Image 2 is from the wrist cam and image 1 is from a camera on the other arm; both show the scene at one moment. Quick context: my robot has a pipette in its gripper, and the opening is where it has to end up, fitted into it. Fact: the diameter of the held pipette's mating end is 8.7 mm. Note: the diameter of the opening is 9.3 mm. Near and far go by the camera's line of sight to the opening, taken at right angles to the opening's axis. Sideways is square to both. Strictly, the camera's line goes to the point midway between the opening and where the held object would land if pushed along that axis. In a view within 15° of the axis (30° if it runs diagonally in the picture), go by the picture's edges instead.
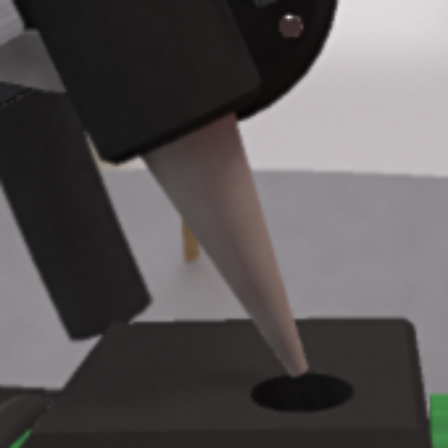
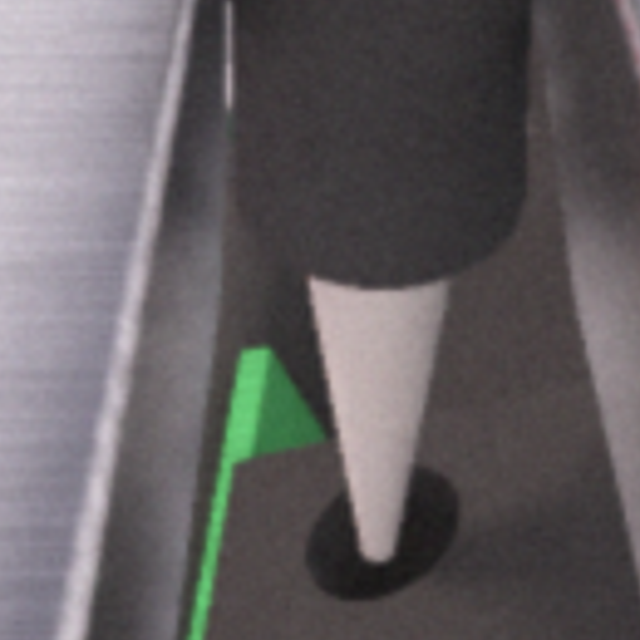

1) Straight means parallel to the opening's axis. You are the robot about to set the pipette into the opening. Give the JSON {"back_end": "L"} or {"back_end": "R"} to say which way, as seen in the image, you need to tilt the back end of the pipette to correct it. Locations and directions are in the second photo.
{"back_end": "L"}
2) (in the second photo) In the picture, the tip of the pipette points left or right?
left
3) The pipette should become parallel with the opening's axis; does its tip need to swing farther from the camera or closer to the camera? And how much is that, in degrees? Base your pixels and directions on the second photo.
Closer, 8.7°
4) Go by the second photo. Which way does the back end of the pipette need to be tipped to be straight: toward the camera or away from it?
The back end needs to be tipped away from the camera.
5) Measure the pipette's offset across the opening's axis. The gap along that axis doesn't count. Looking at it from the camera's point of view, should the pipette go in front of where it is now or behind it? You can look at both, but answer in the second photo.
behind
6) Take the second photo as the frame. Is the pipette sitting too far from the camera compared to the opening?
No
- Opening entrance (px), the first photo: (302, 392)
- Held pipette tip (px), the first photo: (299, 371)
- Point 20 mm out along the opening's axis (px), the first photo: (297, 167)
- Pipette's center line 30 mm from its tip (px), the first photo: (155, 66)
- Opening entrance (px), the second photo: (382, 531)
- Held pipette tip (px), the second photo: (378, 548)
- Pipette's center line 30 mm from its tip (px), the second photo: (380, 107)
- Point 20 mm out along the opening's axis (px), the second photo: (241, 270)
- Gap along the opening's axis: 1 mm
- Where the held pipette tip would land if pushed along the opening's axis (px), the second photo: (385, 561)
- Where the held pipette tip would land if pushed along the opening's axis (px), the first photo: (299, 382)
